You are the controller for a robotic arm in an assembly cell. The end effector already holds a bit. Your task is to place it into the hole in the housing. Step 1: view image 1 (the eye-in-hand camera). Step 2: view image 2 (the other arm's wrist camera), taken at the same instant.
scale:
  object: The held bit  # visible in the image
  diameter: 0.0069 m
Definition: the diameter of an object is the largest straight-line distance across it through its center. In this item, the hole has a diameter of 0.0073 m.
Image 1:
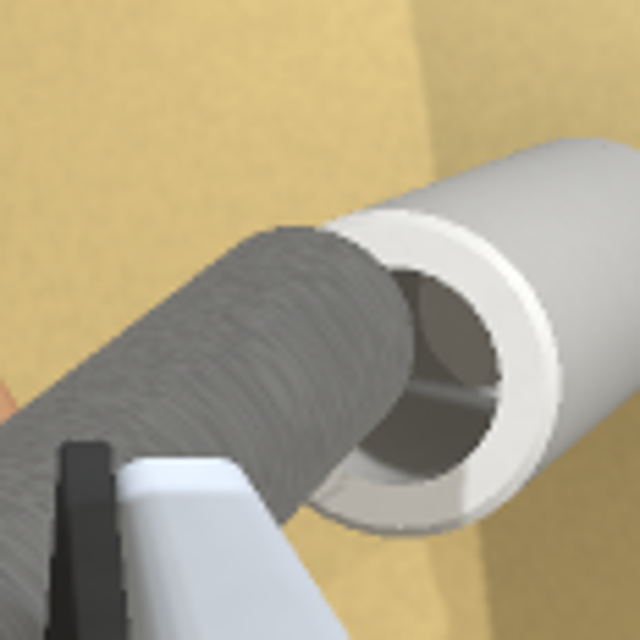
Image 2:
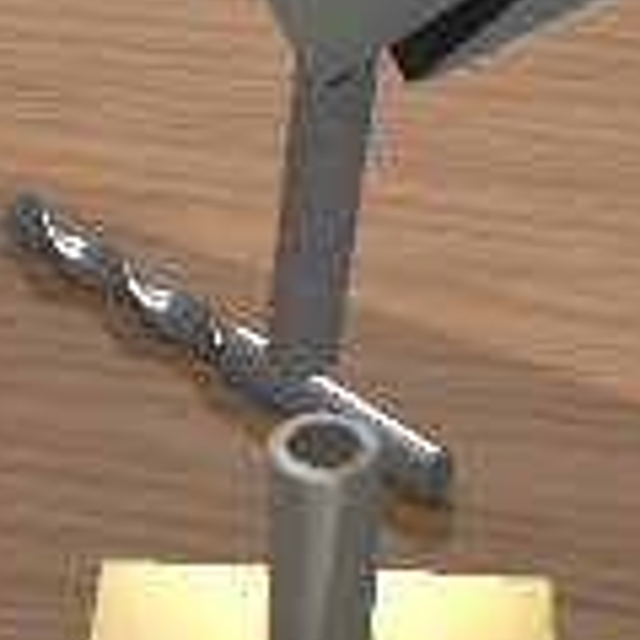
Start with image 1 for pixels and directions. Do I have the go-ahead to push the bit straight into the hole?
Not yet. Tilt the bit's tail end 6° up in the image, pivoting on its leading end. Shift the bit 1 mm right and 3 mm down in the image. Then push it straight in.
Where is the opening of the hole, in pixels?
[390, 375]
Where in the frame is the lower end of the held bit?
[308, 330]
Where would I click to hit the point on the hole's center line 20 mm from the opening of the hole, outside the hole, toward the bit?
[228, 469]
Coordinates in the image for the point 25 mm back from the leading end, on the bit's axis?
[54, 562]
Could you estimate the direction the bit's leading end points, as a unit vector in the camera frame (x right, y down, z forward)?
[0.38, -0.13, 0.91]
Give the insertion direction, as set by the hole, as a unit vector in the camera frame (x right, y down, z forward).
[0.39, -0.03, 0.92]
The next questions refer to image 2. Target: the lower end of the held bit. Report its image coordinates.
[300, 359]
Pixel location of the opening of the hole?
[324, 444]
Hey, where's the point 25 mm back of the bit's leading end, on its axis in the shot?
[329, 125]
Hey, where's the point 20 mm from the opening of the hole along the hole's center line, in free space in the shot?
[328, 261]
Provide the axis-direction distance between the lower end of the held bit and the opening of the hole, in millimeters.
9 mm
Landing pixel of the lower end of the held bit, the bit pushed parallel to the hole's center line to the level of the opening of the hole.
[299, 437]
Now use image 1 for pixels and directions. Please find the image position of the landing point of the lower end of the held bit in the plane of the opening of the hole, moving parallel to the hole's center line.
[374, 299]
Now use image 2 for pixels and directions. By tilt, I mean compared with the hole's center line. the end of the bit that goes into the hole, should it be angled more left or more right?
right
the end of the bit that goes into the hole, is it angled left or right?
left
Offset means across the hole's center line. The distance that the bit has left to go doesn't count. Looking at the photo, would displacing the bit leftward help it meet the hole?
No
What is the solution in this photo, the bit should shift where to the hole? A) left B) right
B
